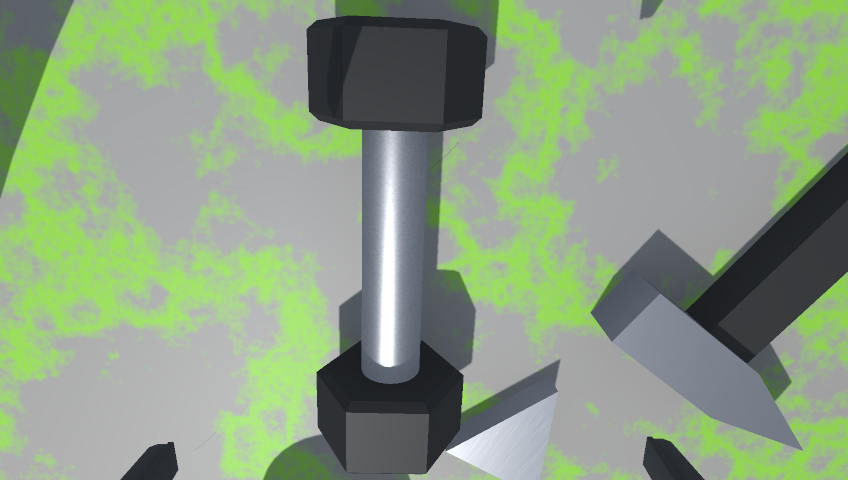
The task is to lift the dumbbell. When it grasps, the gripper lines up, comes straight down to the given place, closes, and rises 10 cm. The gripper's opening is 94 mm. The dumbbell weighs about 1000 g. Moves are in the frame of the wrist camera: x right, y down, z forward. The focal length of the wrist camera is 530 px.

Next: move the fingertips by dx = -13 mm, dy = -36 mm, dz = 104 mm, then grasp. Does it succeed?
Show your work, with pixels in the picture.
Open fingertips: [266, 256] and [503, 256]
Their height above the table: 22 mm
Way in: clear.
The fingers overlap it by 16 mm from their tips.
Width at the pads: 23 mm
Once gripped, the pads press on it head-on.
Weight: about 1000 g
Center of mass: [392, 254], 3 mm horizontally from the middle of where it's gripped
The pads can hold that.
Answer: Yes.
